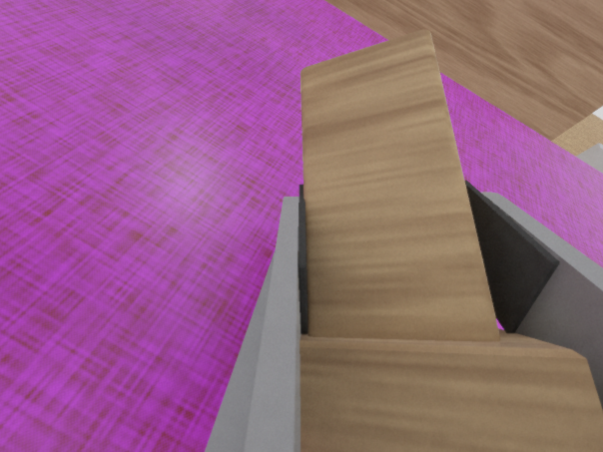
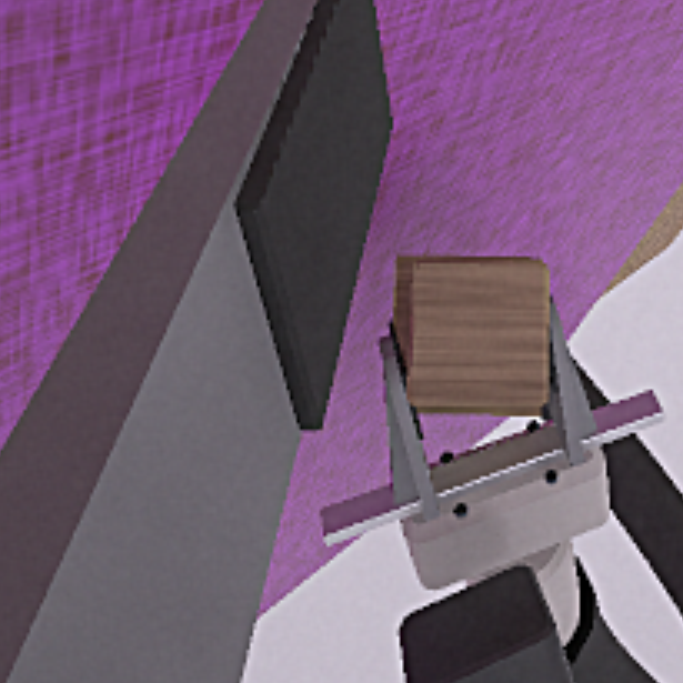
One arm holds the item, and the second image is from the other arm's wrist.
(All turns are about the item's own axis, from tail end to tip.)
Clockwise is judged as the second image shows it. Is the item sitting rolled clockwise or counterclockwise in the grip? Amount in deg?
Clockwise, 19 deg
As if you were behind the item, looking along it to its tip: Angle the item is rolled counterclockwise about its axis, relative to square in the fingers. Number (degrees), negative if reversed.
19
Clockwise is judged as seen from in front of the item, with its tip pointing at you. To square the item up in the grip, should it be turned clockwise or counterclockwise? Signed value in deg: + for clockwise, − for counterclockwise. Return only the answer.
-19
